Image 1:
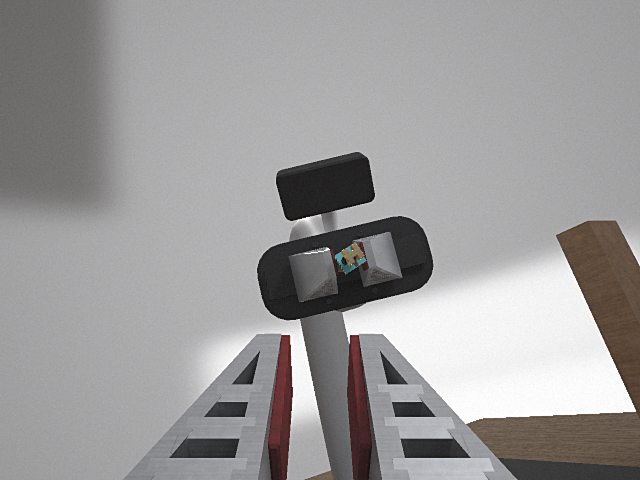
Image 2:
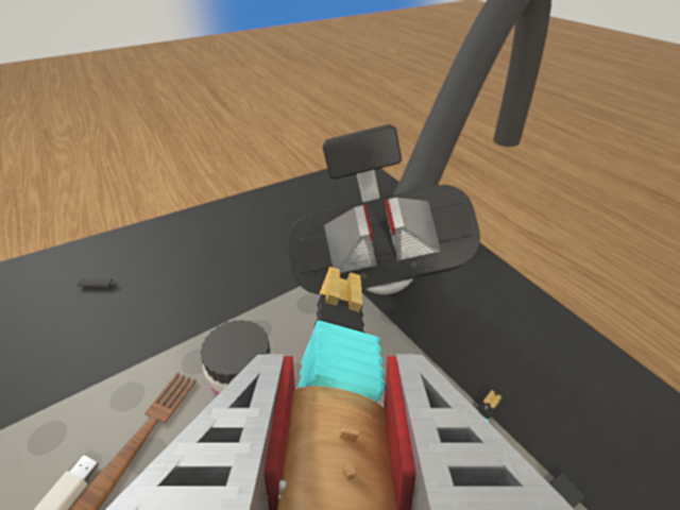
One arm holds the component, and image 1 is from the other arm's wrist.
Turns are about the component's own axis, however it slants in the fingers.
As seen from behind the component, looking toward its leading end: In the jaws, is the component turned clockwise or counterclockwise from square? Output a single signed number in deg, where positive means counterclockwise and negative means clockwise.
-19
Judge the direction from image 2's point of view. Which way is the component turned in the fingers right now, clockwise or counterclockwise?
Clockwise
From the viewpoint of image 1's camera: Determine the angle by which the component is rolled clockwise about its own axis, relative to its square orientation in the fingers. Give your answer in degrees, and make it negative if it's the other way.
-19
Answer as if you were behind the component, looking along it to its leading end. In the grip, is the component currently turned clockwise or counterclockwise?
Clockwise
